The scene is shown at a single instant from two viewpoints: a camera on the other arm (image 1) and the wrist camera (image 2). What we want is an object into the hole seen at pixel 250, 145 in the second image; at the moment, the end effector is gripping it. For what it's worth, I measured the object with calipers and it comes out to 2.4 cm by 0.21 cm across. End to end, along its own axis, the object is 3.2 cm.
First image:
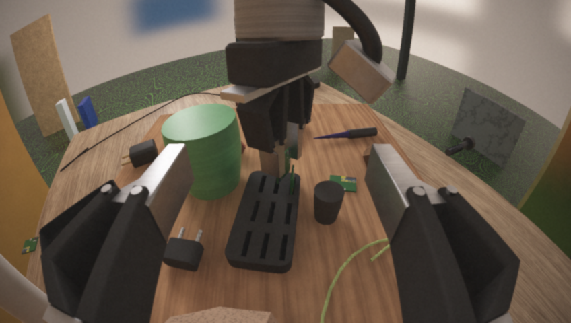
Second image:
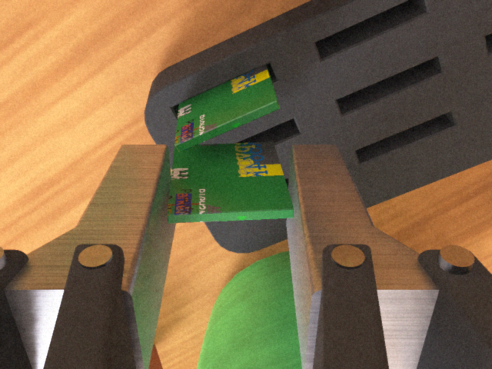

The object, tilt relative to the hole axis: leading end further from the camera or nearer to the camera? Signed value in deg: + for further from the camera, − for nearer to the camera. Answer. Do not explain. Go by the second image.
3
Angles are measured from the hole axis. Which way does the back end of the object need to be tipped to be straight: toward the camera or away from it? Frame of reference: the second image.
The back end needs to be tipped away from the camera.
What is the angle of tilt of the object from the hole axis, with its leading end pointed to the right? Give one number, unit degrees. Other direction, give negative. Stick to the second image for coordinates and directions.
-1
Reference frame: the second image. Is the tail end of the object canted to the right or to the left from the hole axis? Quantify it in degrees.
1 degree right
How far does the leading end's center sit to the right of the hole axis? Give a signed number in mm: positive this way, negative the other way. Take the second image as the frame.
-6.5
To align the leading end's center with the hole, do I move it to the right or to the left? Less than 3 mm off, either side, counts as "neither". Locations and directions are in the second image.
Right
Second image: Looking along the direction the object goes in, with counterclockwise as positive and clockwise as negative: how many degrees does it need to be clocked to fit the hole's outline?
24°
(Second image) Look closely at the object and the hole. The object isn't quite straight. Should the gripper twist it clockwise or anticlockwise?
anticlockwise
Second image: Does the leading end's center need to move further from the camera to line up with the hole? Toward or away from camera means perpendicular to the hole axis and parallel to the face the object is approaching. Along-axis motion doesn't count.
Yes
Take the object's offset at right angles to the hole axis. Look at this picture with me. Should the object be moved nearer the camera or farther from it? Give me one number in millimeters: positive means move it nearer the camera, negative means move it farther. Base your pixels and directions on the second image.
-4.4 mm
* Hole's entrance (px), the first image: (277, 184)
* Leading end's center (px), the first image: (283, 176)
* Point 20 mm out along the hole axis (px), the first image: (276, 170)
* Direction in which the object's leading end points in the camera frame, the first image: [-0.03, 0.77, 0.64]
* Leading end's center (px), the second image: (224, 147)
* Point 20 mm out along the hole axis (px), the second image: (256, 186)
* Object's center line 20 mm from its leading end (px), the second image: (228, 186)
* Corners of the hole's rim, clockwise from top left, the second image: (201, 158), (293, 118), (300, 133), (208, 171)
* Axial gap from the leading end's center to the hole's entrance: 7.5 mm
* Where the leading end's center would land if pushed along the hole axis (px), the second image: (223, 133)
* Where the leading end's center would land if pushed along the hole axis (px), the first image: (283, 182)
